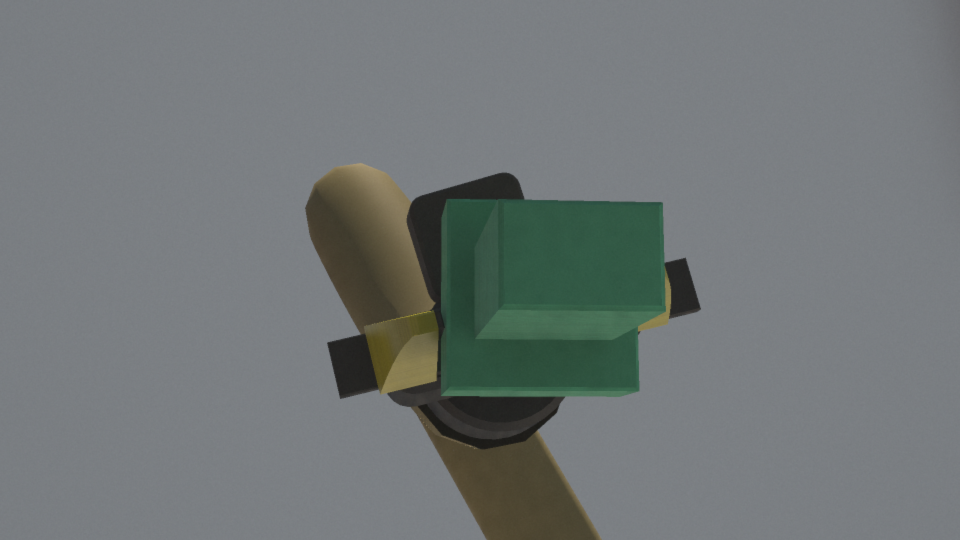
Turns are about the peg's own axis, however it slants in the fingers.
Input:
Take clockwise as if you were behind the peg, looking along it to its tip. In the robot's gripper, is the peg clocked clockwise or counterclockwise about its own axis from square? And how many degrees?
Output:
14.0° counterclockwise
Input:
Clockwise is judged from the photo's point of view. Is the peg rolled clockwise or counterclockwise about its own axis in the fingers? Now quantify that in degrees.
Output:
14.0° clockwise
